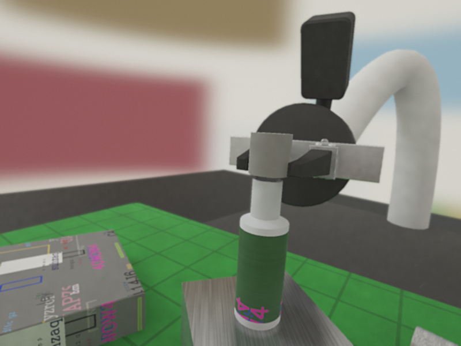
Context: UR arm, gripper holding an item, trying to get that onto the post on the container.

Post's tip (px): (267, 179)
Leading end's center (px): (268, 174)
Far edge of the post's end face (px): (267, 176)
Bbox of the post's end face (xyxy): [252, 176, 282, 182]
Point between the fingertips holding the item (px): (266, 167)
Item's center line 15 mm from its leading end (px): (270, 144)
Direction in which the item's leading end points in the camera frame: [-0.05, 0.98, 0.17]
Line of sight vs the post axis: 79 degrees
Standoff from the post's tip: 2.7 mm
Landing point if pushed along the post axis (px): (268, 179)
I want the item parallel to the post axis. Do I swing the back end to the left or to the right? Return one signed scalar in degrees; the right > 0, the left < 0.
0
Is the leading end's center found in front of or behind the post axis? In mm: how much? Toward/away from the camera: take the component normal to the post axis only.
Hard to tell from this view: somewhere between 8.0 mm in front and 4.0 mm behind. A closer look or another angle would help.
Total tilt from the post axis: 0 degrees
